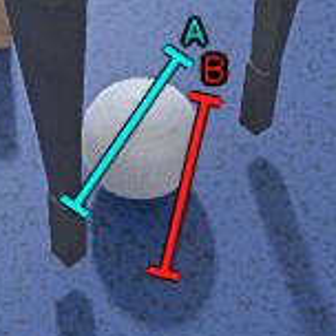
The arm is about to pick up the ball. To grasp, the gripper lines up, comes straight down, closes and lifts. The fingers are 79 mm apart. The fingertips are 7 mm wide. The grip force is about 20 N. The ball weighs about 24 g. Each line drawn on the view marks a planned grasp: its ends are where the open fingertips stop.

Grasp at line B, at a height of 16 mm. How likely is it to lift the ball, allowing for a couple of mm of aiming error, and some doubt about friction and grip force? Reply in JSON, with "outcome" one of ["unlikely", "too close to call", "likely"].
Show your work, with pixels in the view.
Open fingertips: (163, 273) and (205, 99)
Way in: clear.
The fingers overlap it by 20 mm from their tips.
They only catch its edge, so the first finger pushes it aside.
Answer: {"outcome": "unlikely"}
